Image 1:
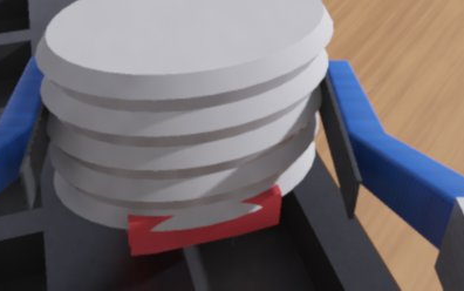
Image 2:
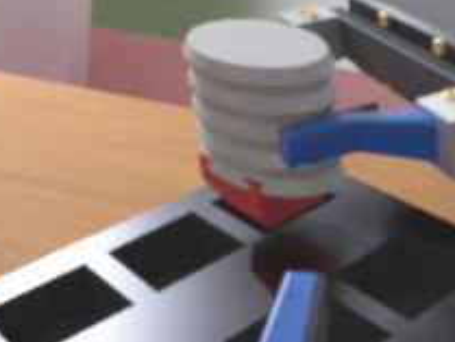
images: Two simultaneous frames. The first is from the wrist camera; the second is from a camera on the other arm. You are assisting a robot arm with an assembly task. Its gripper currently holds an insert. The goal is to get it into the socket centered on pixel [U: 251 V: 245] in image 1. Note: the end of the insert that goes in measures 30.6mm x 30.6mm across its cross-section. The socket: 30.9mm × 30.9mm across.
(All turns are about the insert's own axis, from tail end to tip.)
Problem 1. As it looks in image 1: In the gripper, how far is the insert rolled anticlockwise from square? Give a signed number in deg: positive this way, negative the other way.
15

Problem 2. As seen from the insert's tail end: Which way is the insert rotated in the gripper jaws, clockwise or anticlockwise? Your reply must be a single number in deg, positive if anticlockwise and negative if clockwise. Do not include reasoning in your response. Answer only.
15

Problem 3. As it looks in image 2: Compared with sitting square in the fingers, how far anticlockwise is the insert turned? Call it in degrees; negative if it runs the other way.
15

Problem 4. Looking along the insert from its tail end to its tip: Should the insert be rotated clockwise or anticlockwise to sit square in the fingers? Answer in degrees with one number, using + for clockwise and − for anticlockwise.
15

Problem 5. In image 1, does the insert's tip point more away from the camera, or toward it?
Away
